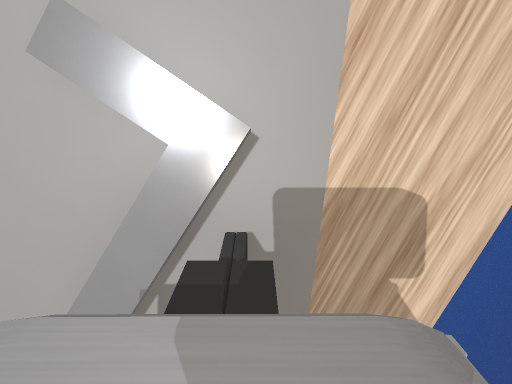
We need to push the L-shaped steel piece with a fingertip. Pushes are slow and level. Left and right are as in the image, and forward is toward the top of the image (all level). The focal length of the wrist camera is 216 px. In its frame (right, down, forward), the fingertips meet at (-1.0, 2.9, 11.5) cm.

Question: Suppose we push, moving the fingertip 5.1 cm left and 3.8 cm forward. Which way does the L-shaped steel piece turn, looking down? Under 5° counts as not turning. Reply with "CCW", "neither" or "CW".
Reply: neither

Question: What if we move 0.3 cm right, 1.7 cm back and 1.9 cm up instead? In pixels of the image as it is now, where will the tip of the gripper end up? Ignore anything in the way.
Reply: (239, 297)
